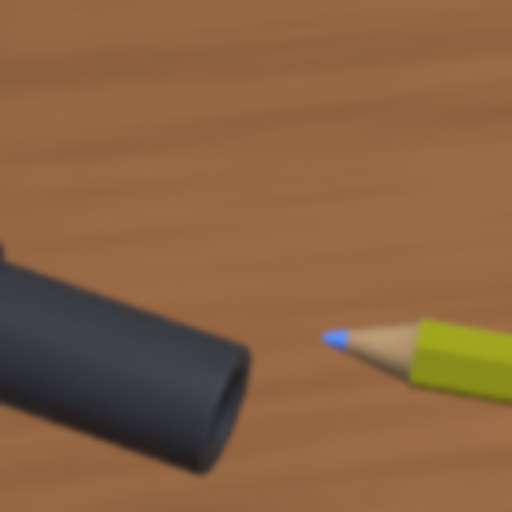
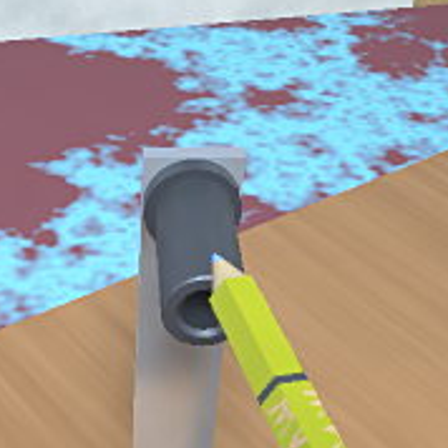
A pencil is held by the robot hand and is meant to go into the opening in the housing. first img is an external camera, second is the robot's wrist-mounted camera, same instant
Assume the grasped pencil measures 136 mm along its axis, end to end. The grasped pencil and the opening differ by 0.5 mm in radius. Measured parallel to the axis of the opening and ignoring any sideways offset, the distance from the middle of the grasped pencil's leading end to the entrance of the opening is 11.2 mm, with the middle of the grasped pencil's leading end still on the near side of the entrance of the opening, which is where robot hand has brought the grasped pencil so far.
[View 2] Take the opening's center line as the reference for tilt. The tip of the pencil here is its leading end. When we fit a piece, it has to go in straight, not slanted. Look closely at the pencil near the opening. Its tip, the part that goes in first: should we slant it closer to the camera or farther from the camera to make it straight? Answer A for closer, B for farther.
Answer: B

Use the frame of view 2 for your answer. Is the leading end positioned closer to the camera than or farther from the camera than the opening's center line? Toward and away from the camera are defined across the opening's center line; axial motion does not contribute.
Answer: closer
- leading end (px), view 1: (323, 337)
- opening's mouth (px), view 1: (226, 412)
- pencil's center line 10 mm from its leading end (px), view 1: (408, 352)
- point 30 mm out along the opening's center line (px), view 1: (458, 495)
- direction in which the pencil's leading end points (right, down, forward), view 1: [-0.98, -0.19, 0.10]
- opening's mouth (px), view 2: (205, 313)
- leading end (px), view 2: (214, 256)
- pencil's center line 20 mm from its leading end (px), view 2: (254, 332)
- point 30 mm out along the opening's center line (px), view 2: (220, 426)
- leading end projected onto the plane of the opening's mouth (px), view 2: (209, 218)
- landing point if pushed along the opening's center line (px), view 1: (234, 305)

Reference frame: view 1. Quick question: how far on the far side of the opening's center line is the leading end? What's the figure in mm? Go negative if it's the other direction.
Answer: -17

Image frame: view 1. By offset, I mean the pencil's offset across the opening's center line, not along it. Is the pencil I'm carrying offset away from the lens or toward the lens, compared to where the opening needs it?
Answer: It's offset toward the lens.

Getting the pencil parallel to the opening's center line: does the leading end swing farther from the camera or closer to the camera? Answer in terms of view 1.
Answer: farther

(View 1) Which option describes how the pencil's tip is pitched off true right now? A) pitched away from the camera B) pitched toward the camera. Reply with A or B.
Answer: B

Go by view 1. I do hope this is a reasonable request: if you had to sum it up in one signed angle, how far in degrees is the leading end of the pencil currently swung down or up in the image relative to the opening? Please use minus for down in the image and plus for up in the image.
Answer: -9°

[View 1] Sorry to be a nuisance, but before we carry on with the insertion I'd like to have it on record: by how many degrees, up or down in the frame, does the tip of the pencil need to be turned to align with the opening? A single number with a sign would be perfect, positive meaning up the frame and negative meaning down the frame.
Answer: +9°
